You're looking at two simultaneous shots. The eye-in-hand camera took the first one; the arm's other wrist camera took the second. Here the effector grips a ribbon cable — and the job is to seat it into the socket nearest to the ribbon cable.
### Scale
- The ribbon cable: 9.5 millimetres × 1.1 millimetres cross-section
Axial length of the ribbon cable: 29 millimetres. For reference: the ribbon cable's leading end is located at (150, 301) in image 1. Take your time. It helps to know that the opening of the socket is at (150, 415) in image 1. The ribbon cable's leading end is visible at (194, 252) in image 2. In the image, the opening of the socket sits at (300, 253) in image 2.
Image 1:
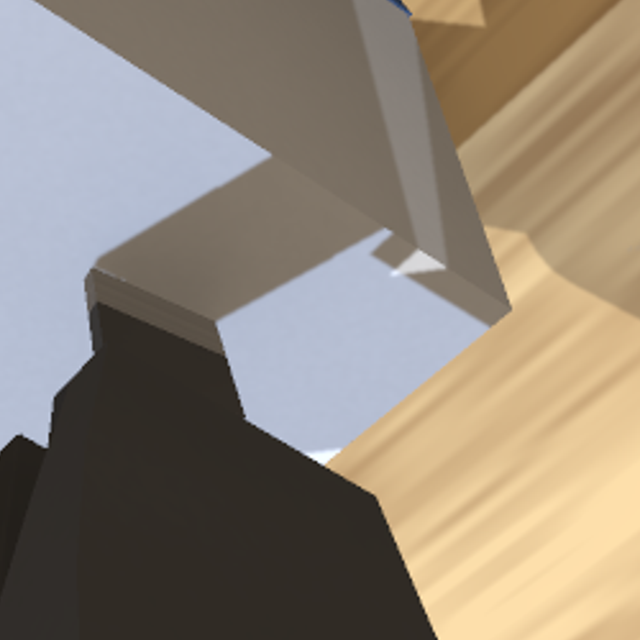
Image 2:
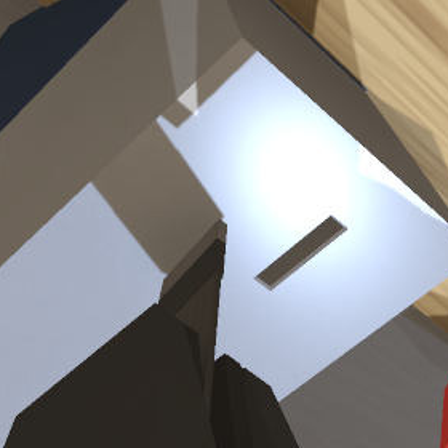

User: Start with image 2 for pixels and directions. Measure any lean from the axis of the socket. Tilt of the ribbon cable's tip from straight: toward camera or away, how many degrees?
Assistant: Away, 12°
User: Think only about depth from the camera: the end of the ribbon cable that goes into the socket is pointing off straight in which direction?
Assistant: Away from the camera
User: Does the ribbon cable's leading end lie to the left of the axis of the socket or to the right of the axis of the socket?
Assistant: Left
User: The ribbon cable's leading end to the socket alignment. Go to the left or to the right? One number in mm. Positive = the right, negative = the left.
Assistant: +10.7
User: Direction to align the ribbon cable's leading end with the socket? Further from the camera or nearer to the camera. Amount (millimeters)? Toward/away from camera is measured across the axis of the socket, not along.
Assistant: 4.2 mm further
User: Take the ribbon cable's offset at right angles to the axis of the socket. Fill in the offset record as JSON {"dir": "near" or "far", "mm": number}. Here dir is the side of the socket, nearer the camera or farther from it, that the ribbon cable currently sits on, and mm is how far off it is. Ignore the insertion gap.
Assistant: {"dir": "near", "mm": 4.2}
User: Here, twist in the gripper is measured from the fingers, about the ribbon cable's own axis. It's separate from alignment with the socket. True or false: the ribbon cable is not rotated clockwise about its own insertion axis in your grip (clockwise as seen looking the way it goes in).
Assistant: True
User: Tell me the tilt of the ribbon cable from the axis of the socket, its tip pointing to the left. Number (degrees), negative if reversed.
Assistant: -8
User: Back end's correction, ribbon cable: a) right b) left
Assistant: a
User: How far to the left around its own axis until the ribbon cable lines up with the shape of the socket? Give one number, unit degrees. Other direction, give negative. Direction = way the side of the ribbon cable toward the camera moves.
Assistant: -7
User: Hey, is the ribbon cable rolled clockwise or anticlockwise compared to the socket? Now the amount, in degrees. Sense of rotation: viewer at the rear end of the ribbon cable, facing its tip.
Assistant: 7 degrees anticlockwise
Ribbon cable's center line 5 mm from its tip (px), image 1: (160, 345)
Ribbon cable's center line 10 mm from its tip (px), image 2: (186, 308)
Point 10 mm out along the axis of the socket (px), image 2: (325, 323)
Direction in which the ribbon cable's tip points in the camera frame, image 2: [0.15, -0.27, 0.95]
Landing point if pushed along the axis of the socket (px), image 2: (194, 248)
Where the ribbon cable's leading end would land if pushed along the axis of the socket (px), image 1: (150, 293)
